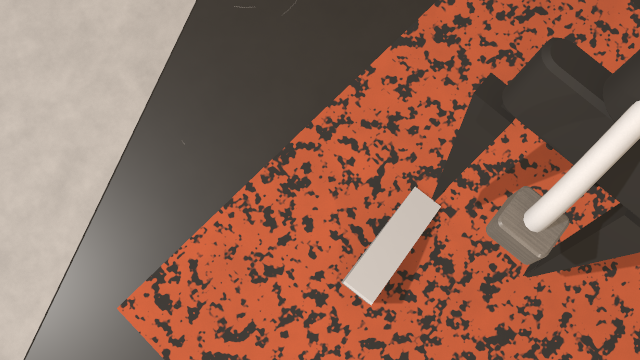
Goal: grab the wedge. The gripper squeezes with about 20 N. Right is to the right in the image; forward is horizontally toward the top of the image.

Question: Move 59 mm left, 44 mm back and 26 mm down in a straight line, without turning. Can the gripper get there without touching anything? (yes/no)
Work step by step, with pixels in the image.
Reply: Path of the gripper's tip: [483, 230] to [400, 289]
Height above the table: 68 mm to 41 mm
Nothing is in the way.
Answer: yes
